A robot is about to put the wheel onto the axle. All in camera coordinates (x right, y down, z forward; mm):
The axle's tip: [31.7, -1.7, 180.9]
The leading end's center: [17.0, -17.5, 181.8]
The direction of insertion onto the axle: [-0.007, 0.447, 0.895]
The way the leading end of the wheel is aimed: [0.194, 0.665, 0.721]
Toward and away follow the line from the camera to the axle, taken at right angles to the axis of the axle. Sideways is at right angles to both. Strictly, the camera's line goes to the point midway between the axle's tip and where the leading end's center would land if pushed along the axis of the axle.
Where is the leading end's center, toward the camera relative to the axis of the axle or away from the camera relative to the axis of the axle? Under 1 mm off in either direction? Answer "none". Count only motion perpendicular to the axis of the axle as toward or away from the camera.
Away

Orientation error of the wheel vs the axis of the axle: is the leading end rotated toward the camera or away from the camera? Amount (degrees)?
Toward, 12°

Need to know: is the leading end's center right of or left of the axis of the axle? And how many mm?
Left, 18 mm

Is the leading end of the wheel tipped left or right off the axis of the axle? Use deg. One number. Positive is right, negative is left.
16
